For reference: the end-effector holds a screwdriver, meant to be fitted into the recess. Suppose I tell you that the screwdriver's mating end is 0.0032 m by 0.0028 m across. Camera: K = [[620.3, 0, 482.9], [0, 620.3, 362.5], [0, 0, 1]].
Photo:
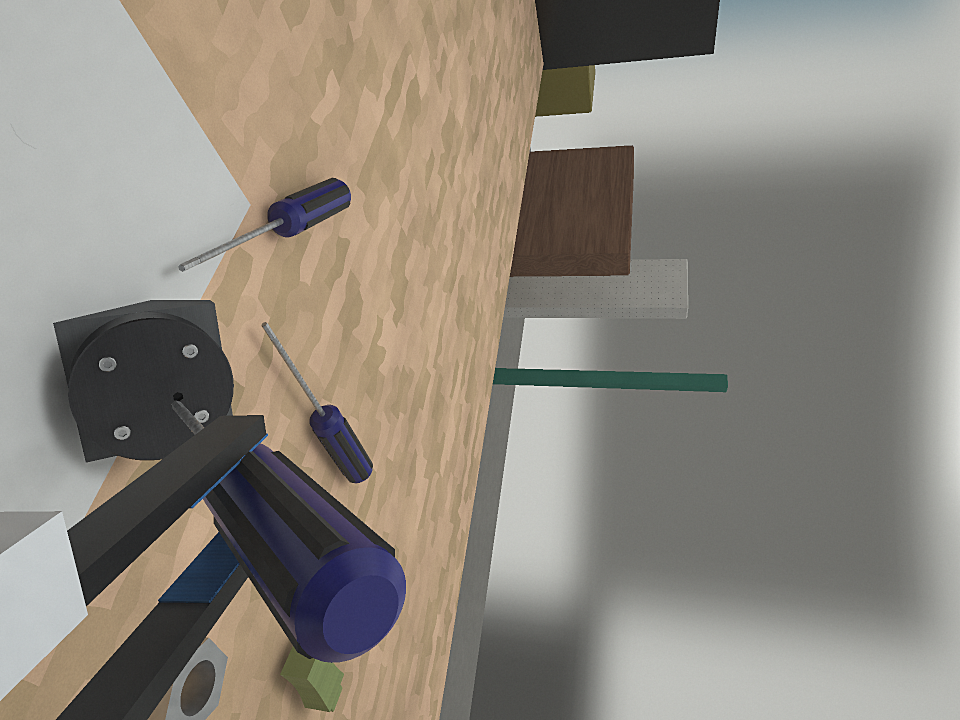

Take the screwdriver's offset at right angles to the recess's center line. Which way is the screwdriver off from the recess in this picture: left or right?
left
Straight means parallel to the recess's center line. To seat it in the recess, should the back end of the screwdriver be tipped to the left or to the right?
left
